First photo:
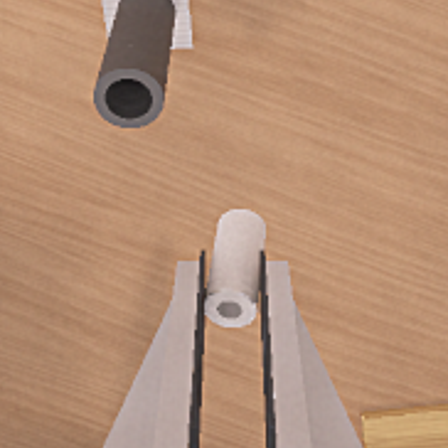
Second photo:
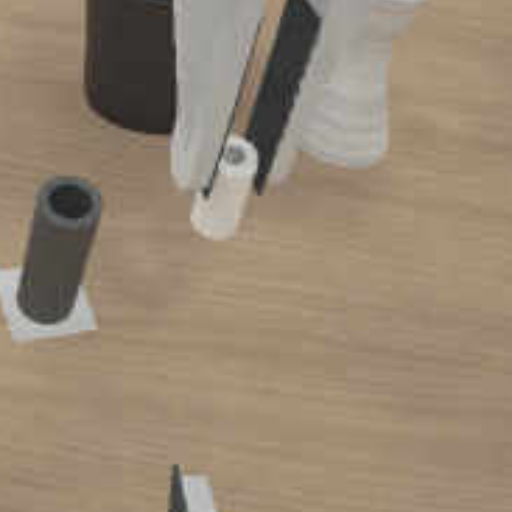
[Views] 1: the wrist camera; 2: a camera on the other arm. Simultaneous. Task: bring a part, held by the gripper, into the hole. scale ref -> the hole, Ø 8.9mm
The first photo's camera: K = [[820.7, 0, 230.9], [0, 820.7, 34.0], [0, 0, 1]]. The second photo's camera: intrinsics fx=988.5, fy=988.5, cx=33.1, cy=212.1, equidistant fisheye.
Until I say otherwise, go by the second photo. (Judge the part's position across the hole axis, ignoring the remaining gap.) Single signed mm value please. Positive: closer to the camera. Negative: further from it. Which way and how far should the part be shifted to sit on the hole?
-5.2
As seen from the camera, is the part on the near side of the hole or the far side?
near
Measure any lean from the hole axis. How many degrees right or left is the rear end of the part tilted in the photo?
5° left.
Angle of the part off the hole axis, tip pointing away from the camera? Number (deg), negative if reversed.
5
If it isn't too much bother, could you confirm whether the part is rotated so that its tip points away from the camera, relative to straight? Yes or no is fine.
Yes
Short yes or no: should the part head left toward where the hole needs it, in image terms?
Yes
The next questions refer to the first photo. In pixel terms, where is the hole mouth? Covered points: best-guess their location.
(128, 99)
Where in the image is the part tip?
(242, 227)
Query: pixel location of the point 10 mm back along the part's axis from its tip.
(235, 268)
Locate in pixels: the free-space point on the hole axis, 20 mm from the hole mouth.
(115, 163)
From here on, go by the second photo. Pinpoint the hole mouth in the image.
(70, 201)
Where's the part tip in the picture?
(214, 218)
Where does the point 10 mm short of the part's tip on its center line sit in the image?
(224, 186)
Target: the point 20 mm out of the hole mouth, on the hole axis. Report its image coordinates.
(87, 134)
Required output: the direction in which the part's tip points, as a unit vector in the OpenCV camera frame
[-0.02, 0.56, 0.83]
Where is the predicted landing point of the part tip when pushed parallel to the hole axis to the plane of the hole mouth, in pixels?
(193, 266)
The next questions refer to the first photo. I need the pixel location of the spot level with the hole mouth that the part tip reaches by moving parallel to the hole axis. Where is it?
(241, 175)
